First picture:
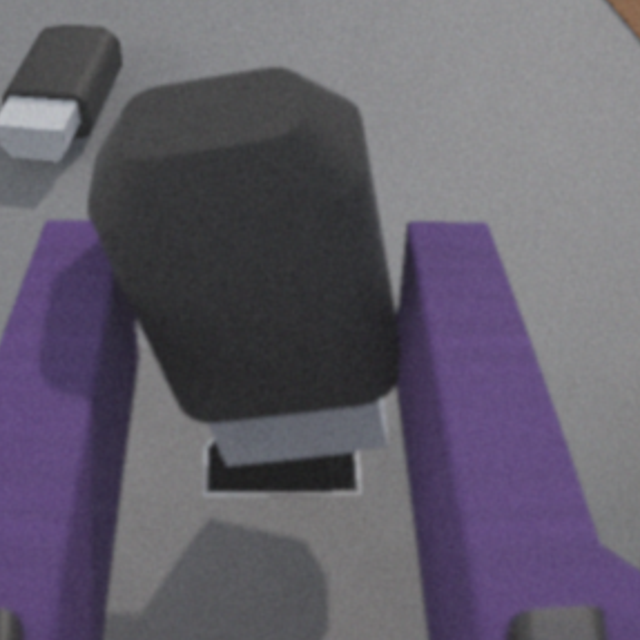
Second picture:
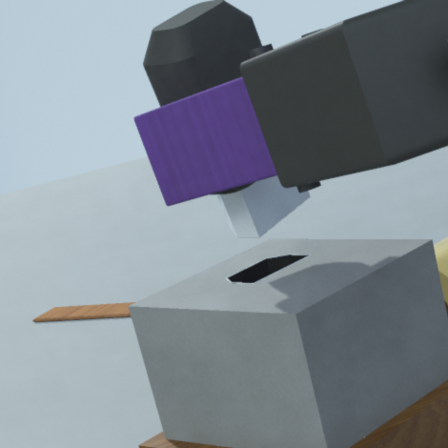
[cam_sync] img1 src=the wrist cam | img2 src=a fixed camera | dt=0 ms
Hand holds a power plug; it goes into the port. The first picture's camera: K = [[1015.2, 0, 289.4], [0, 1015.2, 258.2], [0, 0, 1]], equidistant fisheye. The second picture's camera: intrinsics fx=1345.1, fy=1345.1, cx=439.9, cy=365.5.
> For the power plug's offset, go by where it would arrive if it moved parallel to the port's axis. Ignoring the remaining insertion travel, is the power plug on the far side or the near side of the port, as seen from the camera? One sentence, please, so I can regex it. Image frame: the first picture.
It is on the near side.
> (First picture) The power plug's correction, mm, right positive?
-3.2 mm
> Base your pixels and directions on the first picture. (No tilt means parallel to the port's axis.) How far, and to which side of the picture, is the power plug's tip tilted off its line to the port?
11.0° to the right
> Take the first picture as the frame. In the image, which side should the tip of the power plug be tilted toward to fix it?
Left
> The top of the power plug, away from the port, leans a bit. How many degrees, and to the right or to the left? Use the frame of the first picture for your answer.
11.0° to the left
